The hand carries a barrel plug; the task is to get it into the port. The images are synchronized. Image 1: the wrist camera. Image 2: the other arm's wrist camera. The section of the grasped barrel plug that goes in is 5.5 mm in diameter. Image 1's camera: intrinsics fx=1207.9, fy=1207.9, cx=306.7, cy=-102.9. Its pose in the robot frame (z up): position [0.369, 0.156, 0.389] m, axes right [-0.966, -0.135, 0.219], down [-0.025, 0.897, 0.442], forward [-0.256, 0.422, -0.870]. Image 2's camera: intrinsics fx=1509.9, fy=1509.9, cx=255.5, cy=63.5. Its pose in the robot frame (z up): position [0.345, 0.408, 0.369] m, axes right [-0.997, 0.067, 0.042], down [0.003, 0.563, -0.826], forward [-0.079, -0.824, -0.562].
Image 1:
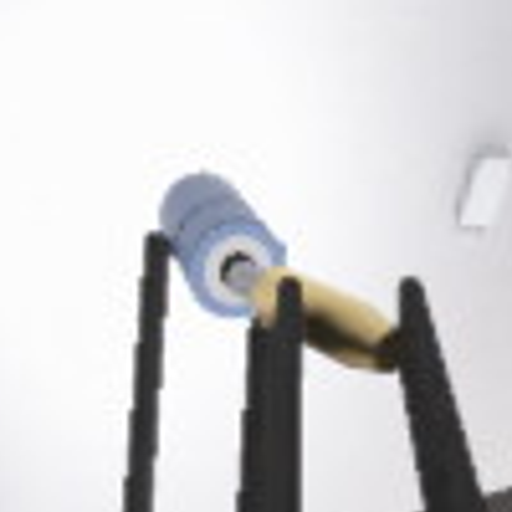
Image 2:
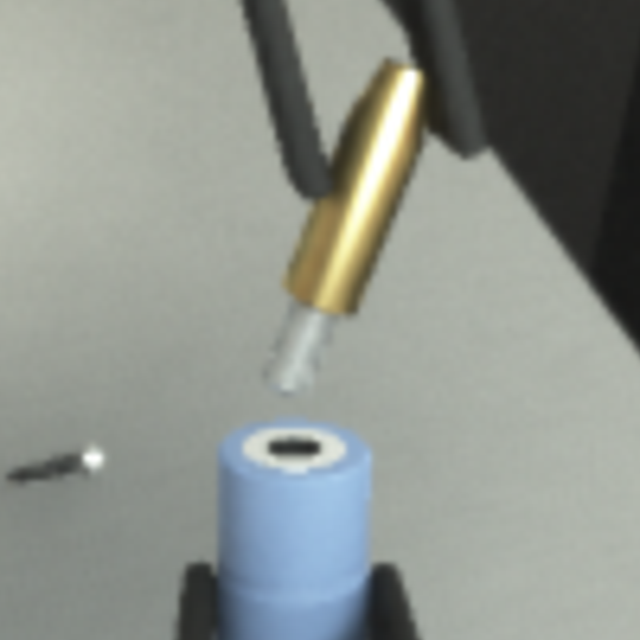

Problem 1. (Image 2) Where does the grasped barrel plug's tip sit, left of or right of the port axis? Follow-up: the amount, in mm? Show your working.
Leading end at [283, 389], port at [293, 447]
Gap along the axis ≈ 6.3 mm
Pushed straight in, it lands at [282, 444]
Its miss has a component of 11.2 px left
Scale that way ≈ 9.07 px/mm
Offset = 11.2 / 9.07 = 1.2 mm
Final answer: Left, 1.2 mm

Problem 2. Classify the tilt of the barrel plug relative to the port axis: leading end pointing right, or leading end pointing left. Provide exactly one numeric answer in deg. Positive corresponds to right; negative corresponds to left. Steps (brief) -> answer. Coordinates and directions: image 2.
Leading end at [283, 389]
30 mm back along its center line: [382, 137]
If it were straight, that would be at [286, 121]
The difference has a component of 96.6 px right
At about 9.32 px/mm, that's 96.6 / 9.32 = 10.4 mm
Its rear end leans asin(10.4 / 30) = 20° that way, so its leading end points left
Final answer: -20

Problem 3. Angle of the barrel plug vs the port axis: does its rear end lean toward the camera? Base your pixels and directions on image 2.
No

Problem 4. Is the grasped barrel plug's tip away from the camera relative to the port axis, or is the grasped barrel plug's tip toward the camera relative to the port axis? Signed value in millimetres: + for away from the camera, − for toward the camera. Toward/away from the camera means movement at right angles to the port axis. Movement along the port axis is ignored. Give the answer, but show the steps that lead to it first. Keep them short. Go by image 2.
Image 2: leading end at [283, 389], port at [293, 447]
Image 1: leading end at [239, 276], port at [237, 270]
Let g be the gap along the axis, d the offset away from image 2's camera, and s the offset to the right in image 2
s ≈ -1.2 mm
In image 2 it looks 6.2 mm out along the axis: 0.92 g + 0.39 d = 6.2
In image 1 it looks 0.8 mm out along the axis: 0.36 g - 0.72 d + 0.6 s = 0.8
Solving: g = 6.3 mm, d = 1.0 mm
Final answer: 1.0
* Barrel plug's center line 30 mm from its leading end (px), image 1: [354, 333]
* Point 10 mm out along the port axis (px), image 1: [250, 290]
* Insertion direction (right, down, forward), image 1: [-0.26, -0.01, 0.97]
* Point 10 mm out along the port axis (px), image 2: [294, 360]
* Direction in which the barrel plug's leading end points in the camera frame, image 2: [-0.36, 0.93, 0.10]
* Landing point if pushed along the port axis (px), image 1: [231, 264]
